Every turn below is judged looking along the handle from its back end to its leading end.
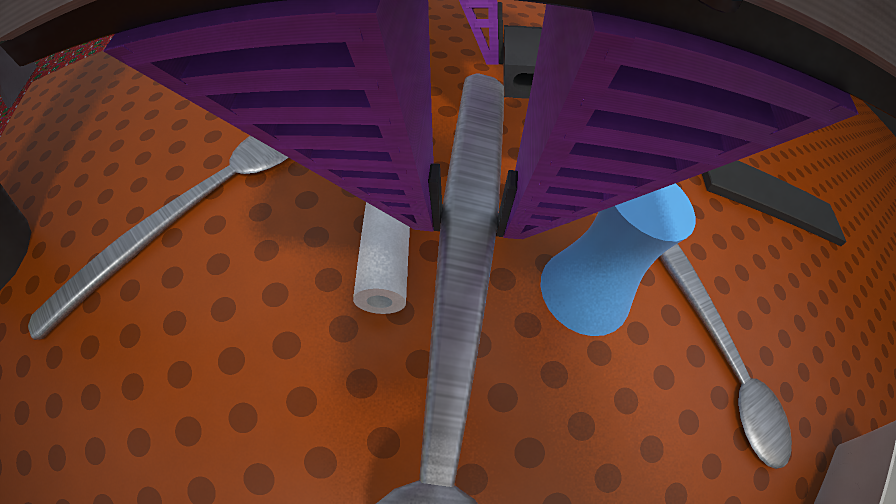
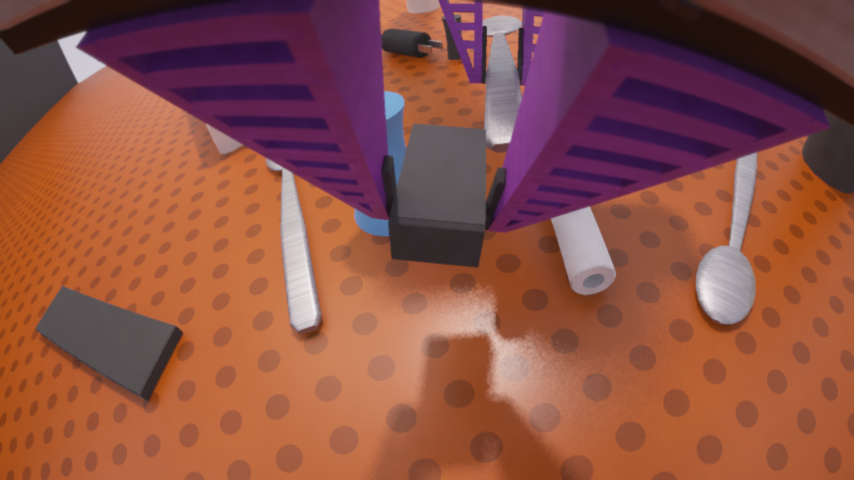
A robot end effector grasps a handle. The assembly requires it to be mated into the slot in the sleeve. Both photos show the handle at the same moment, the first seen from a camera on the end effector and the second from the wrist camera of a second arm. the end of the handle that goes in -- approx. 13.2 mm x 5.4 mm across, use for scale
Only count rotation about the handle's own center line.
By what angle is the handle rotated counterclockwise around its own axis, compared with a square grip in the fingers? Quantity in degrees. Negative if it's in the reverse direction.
-12
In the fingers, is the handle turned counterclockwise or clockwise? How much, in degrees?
Clockwise, 12°
